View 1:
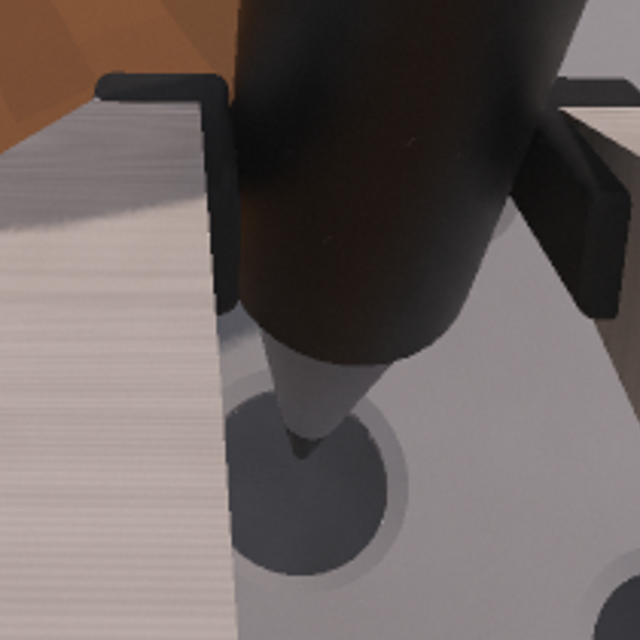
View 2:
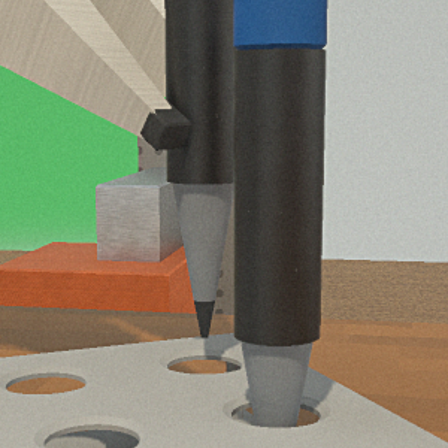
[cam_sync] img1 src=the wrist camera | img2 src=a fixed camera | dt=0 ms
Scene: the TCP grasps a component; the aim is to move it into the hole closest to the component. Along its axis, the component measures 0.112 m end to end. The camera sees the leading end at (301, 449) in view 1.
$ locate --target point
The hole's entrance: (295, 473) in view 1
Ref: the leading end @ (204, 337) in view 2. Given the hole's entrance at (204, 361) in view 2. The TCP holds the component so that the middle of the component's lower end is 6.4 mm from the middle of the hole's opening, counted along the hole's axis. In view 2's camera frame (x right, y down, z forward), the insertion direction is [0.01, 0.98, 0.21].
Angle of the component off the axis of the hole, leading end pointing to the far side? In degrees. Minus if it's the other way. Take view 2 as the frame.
0
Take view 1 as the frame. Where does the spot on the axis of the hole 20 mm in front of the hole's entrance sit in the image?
(313, 396)
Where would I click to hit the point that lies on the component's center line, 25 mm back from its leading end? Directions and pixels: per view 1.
(326, 340)
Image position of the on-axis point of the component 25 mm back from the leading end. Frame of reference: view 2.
(204, 242)
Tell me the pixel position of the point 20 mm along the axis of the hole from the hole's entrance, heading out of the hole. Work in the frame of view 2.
(204, 286)
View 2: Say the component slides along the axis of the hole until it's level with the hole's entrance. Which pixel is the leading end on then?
(204, 361)
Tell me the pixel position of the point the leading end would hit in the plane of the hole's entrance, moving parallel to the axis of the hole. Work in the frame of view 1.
(296, 472)
